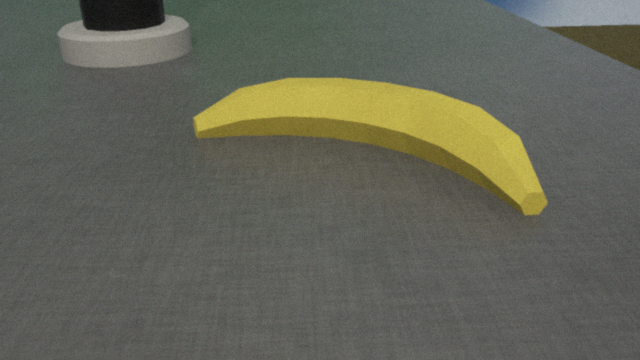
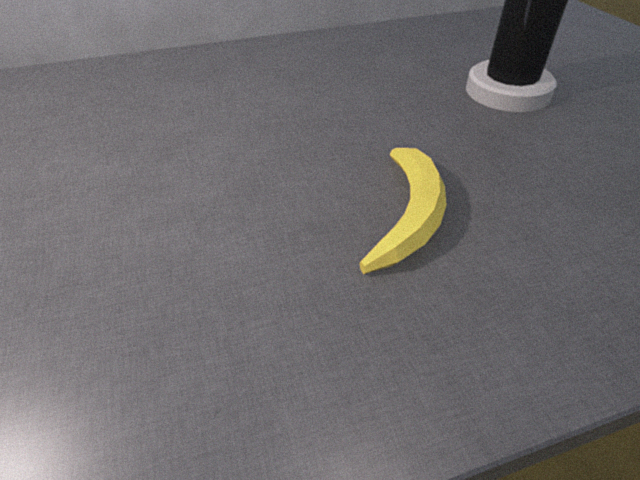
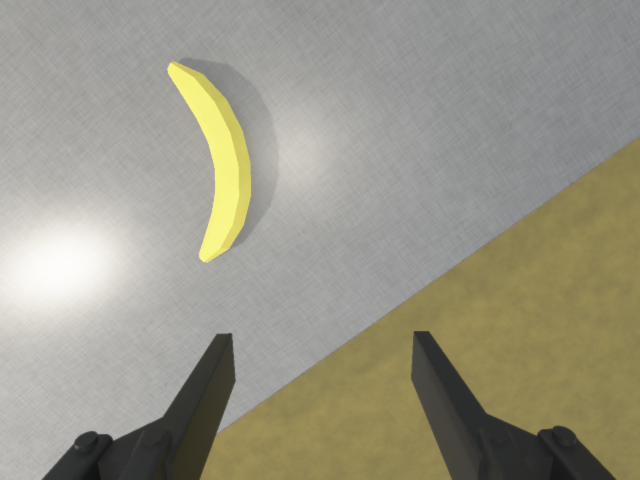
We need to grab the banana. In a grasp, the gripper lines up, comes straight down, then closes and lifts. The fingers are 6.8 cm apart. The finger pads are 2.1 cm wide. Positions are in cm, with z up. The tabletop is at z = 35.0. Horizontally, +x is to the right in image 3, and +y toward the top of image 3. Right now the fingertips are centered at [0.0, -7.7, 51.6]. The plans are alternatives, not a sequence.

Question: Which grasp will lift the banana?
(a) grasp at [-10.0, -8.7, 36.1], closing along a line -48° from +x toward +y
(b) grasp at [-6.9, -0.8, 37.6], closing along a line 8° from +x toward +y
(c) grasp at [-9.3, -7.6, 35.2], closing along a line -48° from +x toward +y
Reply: (c)

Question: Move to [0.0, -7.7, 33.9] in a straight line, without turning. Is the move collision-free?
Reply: No.

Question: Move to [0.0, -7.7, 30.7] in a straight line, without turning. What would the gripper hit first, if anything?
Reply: The table
